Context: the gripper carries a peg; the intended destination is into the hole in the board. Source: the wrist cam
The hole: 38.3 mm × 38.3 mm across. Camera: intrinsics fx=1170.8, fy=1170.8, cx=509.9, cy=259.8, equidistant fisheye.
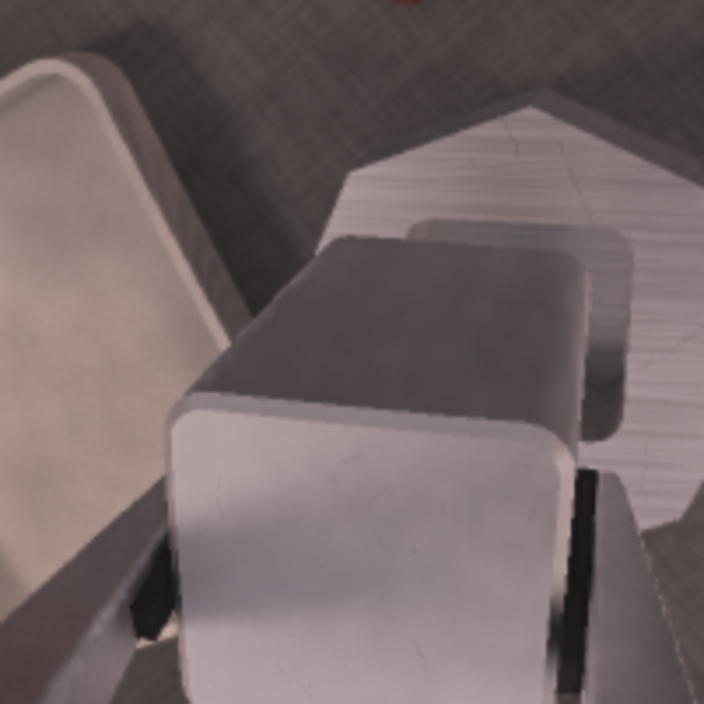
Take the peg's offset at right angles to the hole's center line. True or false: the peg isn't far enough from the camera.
True
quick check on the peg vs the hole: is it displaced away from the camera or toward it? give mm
toward the camera, 4.9 mm
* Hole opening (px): [514, 333]
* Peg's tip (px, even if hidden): [449, 370]
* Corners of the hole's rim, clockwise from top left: [403, 216], [635, 228], [621, 444], [401, 429]
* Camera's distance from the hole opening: 19.7 cm
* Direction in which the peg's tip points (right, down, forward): [0.09, -0.26, 0.96]
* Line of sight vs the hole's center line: 19 degrees
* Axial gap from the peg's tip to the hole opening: 37.4 mm
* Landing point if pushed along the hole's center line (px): [480, 292]
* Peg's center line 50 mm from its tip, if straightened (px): [378, 548]
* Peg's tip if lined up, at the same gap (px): [491, 419]
